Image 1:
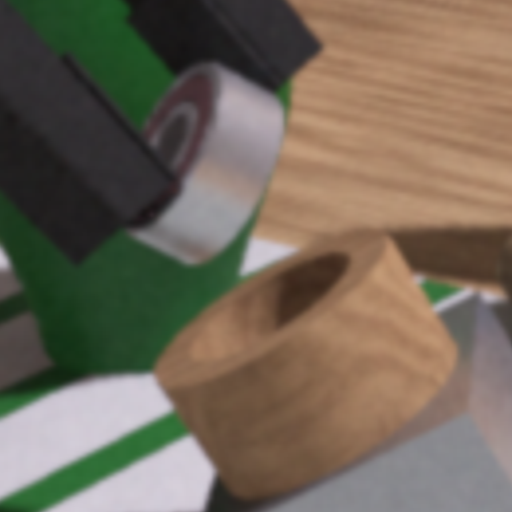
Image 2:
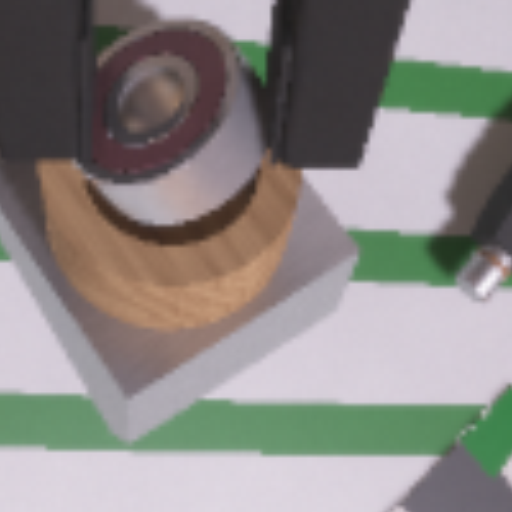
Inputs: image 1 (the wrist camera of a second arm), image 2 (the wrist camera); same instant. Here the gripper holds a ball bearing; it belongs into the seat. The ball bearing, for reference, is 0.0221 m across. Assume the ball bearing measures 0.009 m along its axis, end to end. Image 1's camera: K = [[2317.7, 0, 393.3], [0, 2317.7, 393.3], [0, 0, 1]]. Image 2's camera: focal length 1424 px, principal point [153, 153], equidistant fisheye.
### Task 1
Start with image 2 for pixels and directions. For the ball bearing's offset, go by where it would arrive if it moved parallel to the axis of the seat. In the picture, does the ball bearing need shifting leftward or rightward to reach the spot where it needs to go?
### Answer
It needs shifting leftward.
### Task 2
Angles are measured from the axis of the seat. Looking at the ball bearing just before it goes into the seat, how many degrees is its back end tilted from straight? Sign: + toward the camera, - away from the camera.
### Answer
-8°
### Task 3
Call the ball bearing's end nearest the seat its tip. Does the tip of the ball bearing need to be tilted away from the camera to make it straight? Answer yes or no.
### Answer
yes
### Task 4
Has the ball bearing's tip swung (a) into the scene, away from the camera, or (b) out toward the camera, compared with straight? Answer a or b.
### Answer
b
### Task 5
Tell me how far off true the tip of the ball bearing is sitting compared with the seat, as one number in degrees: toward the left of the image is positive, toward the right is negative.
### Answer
-29°
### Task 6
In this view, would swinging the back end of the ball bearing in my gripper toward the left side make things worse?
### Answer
Yes
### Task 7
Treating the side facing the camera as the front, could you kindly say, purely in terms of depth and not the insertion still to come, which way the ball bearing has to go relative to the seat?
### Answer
Toward the back
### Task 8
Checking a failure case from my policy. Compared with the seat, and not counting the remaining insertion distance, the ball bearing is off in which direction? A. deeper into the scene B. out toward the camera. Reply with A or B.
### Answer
B
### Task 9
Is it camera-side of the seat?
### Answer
Yes.
